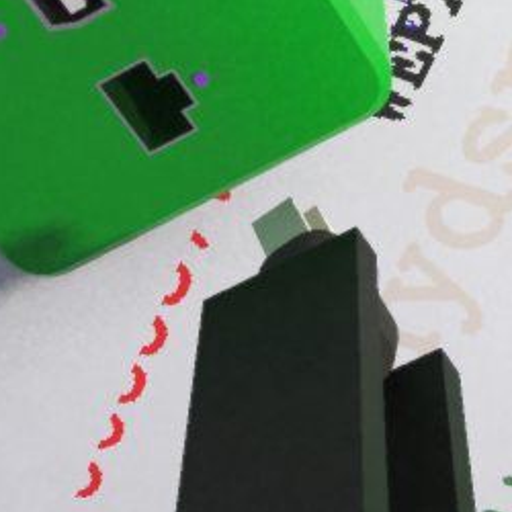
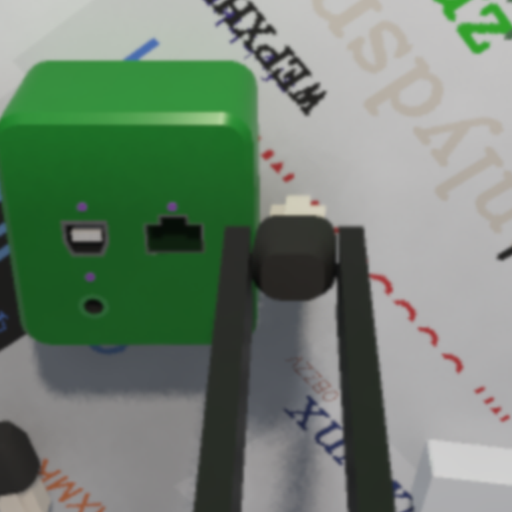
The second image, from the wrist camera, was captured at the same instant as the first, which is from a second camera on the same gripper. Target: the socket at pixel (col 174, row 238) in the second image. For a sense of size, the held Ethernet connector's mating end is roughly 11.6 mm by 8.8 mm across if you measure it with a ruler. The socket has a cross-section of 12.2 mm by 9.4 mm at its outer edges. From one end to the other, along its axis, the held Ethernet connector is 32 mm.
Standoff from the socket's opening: 1.7 mm
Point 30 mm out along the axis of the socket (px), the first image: [121, 235]
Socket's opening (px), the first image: [147, 106]

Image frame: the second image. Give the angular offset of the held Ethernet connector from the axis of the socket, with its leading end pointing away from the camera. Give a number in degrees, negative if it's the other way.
16

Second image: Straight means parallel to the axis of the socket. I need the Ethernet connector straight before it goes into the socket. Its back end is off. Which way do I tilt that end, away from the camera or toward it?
Away from the camera.
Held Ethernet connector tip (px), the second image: [298, 219]

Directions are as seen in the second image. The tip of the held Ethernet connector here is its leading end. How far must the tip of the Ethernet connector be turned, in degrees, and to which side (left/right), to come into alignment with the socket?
4 degrees, left
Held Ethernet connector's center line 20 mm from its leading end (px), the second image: [295, 252]

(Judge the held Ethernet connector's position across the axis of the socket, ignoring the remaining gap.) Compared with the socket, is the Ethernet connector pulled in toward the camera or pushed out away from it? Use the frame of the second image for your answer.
Pulled in

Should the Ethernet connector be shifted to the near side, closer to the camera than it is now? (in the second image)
No
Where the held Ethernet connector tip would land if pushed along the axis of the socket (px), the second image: [298, 215]
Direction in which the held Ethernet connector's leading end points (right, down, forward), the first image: [-0.25, -0.25, 0.93]

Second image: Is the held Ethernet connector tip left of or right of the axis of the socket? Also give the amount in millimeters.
26.7 mm right

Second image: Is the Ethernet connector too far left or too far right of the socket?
right
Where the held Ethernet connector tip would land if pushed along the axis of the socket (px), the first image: [292, 232]
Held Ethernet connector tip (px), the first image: [292, 239]
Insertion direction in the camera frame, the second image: [-0.01, -0.42, 0.91]
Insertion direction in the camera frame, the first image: [-0.03, -0.43, 0.90]
